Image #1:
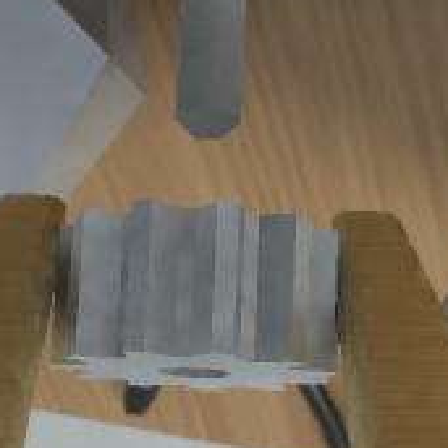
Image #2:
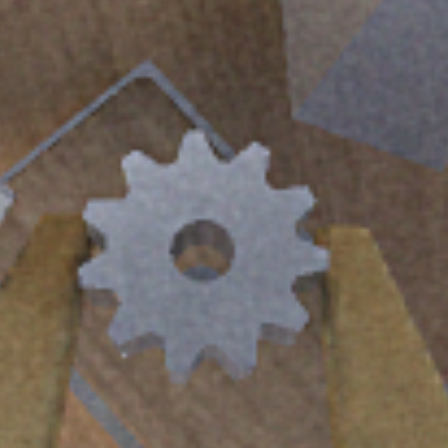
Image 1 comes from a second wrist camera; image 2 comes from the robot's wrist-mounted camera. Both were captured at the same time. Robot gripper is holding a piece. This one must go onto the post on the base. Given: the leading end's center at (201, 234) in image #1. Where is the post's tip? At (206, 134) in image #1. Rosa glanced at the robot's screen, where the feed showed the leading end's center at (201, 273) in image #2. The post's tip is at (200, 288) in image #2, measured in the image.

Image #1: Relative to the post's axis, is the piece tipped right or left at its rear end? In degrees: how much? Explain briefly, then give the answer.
Leading end at (201, 234)
10 mm back along its center line: (196, 336)
If it were straight, that would be at (196, 336)
The difference has a component of 0.2 px left
At about 10.58 px/mm, that's 0.2 / 10.58 = 0.0 mm
Its rear end leans asin(0.0 / 10) = 0° that way
Answer: 0°

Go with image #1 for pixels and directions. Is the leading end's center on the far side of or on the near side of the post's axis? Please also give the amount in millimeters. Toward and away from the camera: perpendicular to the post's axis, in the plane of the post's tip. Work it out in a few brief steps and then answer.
Leading end at (201, 234), post at (206, 134)
Gap along the axis ≈ 10.1 mm
Pushed straight on, it lands at (206, 134)
Its miss has a component of 0.2 px to the far side
Scale that way ≈ 3.01 px/mm
Offset = 0.2 / 3.01 = 0.1 mm
Answer: far side, 0.1 mm
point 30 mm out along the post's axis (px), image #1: (191, 441)
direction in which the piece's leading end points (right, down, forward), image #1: [0.03, -0.97, 0.23]
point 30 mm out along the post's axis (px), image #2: (202, 239)
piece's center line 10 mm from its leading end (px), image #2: (202, 257)
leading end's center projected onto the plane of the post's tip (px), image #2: (200, 288)
